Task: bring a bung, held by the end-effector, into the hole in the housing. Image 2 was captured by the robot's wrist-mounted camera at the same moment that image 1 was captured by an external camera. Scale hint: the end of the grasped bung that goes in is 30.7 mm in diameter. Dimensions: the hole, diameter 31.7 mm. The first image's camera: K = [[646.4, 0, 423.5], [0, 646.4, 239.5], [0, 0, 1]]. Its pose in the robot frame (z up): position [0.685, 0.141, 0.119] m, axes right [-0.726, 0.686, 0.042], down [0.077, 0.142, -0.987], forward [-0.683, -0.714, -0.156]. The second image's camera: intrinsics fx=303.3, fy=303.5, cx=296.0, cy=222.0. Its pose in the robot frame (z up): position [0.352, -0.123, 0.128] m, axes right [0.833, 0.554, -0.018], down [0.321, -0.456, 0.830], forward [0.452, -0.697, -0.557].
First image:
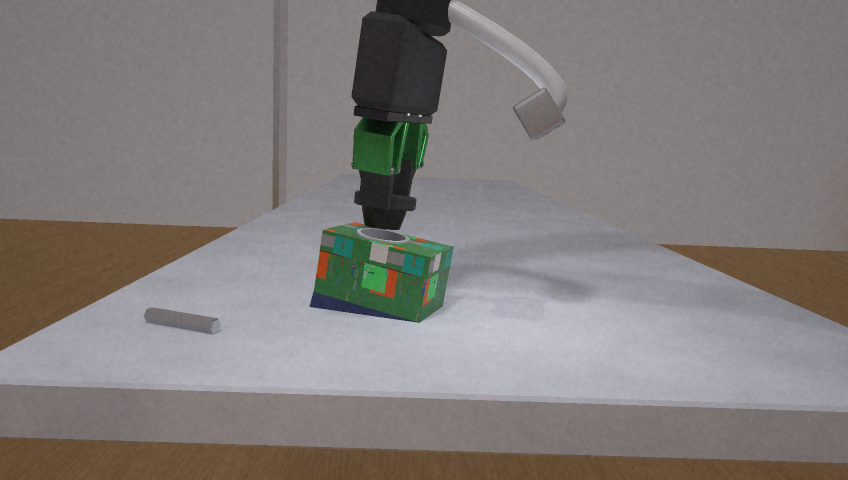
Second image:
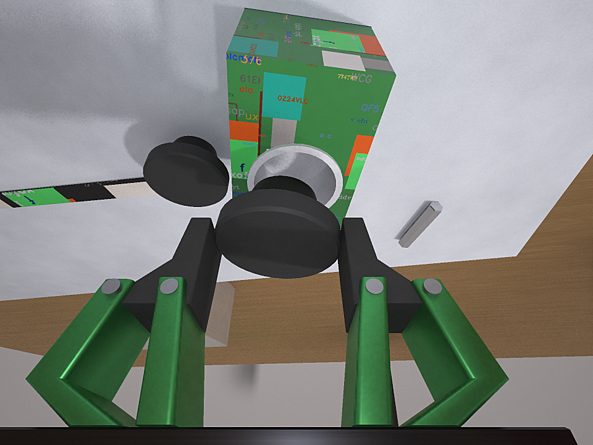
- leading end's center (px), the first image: [382, 227]
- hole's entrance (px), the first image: [383, 234]
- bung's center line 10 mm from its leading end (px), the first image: [383, 213]
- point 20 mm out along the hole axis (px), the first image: [388, 206]
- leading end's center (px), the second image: [284, 199]
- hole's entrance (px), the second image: [295, 186]
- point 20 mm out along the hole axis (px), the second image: [294, 225]
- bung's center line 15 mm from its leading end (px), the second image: [279, 230]
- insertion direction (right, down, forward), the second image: [0.00, -0.74, 0.67]
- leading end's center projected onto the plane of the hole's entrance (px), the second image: [284, 191]
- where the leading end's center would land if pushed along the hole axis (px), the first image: [381, 233]

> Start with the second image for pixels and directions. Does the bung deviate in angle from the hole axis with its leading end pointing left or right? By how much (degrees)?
4.6 degrees right

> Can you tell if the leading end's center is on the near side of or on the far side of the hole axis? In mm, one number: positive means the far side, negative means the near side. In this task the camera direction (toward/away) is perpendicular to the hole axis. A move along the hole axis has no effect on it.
3

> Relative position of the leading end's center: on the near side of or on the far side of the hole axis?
far side

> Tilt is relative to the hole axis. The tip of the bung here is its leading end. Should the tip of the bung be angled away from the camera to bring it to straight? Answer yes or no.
yes

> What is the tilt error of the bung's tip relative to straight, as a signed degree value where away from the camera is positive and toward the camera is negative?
-4.3°

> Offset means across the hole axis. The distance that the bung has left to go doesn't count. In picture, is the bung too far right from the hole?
No

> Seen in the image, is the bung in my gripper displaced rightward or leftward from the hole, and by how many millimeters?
Leftward, 4 mm

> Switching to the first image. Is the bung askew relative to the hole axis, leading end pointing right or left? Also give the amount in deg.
2.8 degrees right
